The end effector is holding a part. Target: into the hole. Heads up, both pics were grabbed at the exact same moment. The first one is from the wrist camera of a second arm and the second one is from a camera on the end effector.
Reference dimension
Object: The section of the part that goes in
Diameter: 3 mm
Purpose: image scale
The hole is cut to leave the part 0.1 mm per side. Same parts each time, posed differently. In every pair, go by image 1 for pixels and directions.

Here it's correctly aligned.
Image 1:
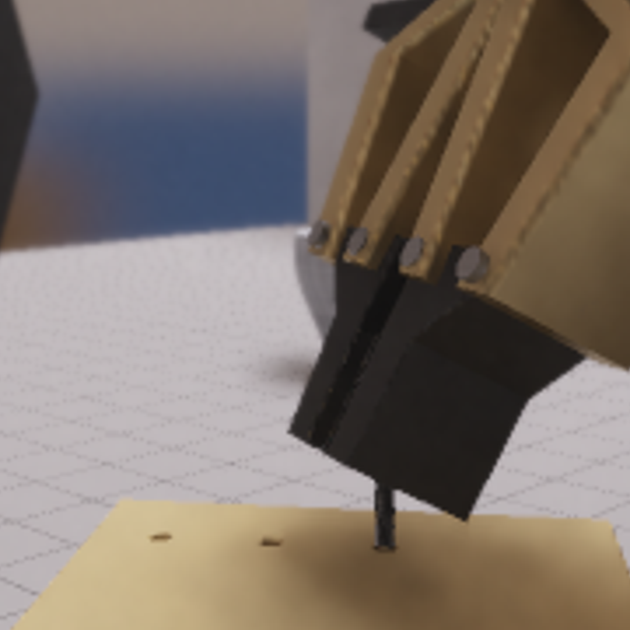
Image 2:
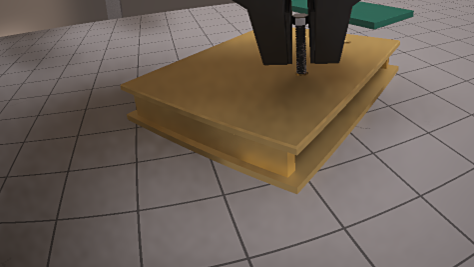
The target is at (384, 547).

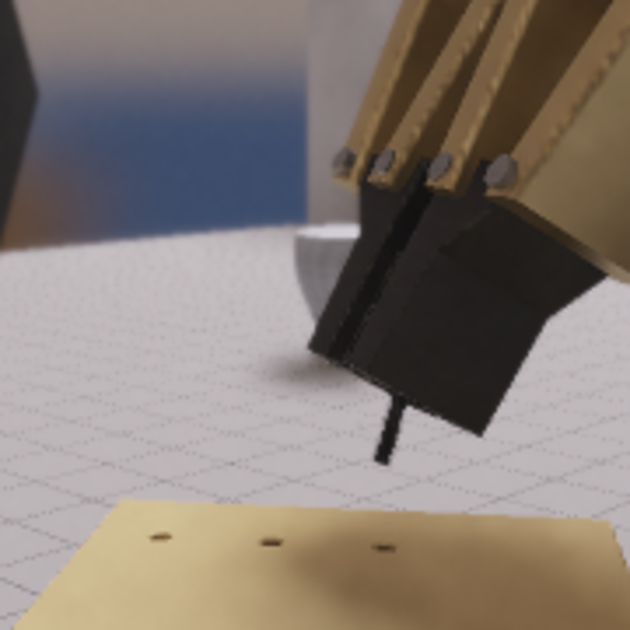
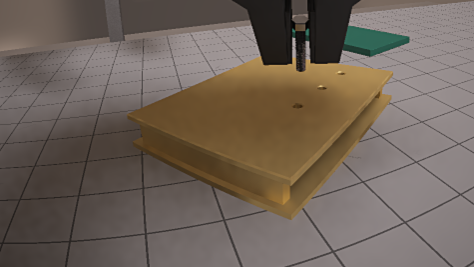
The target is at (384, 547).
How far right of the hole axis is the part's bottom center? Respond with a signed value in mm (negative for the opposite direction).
-0.5
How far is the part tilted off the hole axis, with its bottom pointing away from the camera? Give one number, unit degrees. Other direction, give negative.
-9
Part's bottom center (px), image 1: (380, 463)
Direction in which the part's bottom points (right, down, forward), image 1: [-0.29, 0.95, -0.08]

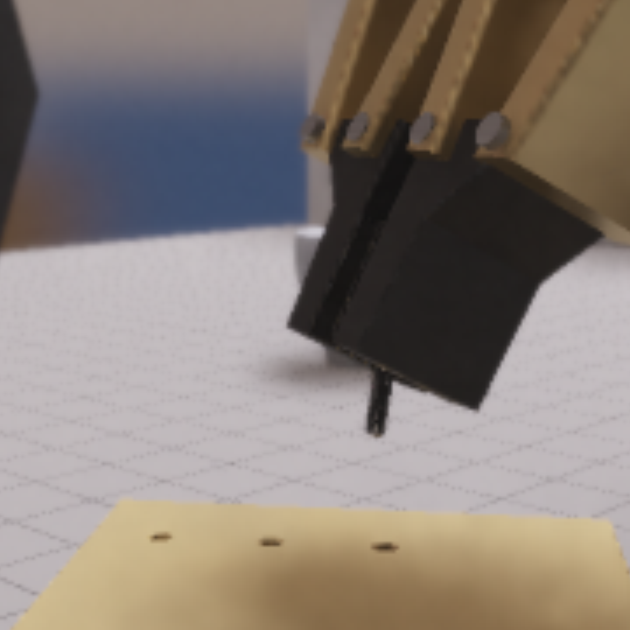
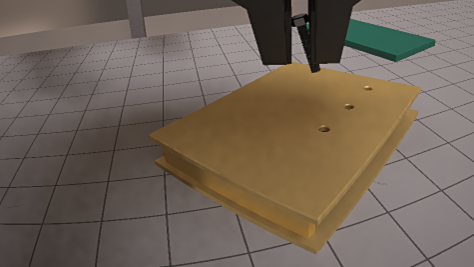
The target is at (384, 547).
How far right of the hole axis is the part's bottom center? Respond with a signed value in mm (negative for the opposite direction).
-1.4
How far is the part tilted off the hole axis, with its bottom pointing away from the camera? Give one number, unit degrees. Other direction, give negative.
14
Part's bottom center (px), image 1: (374, 432)
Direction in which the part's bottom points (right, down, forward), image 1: [-0.10, 0.95, 0.30]

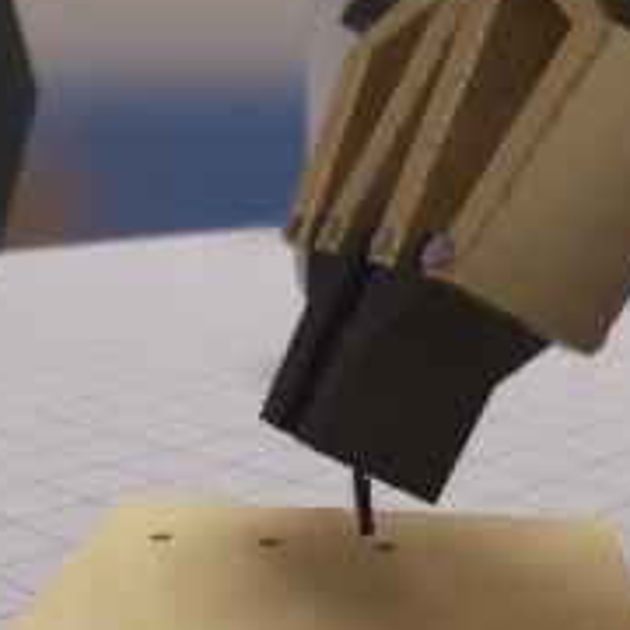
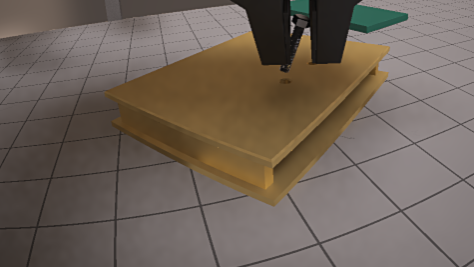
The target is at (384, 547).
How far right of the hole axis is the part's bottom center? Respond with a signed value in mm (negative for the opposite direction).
-2.5
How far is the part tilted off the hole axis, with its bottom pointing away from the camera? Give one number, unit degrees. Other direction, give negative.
-19
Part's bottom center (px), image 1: (367, 536)
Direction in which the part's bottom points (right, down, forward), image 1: [0.10, 0.95, -0.30]

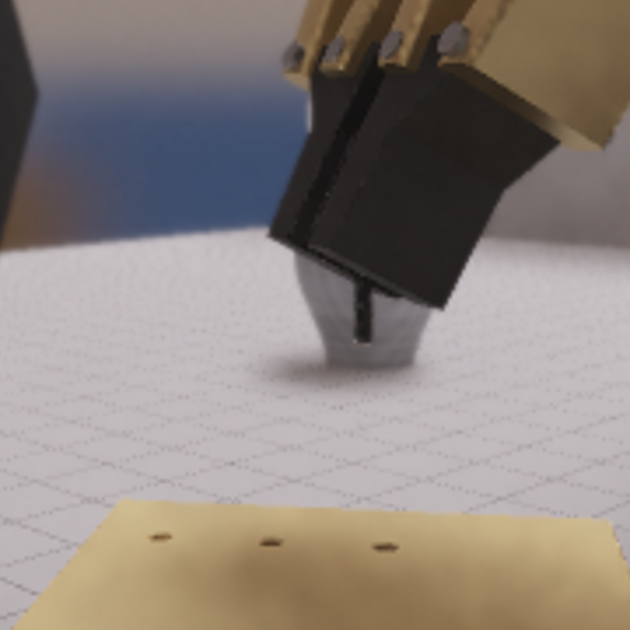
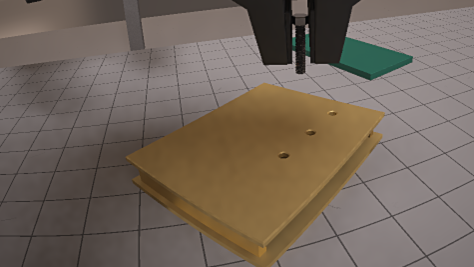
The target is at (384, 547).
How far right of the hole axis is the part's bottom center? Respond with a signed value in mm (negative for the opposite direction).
-2.9
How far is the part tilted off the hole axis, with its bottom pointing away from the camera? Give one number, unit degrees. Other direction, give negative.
-1
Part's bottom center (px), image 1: (363, 342)
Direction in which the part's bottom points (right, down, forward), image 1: [0.01, 1.00, 0.03]

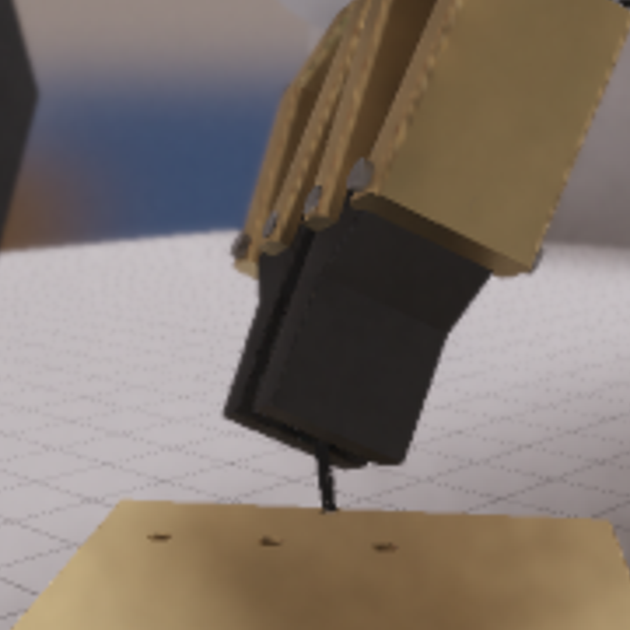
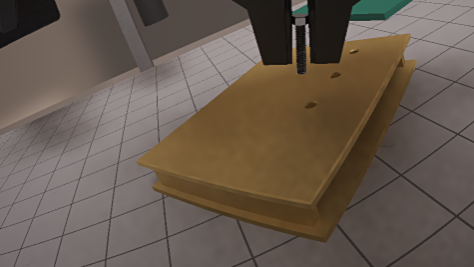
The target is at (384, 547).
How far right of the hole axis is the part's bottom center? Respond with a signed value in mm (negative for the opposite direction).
-7.7
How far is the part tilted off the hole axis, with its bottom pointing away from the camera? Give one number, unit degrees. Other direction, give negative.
-15
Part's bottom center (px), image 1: (329, 512)
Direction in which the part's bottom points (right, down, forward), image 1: [0.12, 0.97, -0.22]
